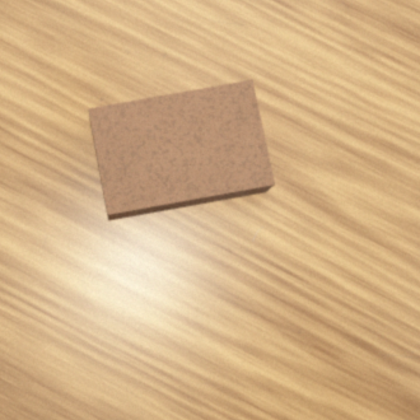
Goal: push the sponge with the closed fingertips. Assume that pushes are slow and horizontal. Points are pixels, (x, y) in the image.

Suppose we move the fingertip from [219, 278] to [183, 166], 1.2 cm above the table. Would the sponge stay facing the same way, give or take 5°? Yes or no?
Yes
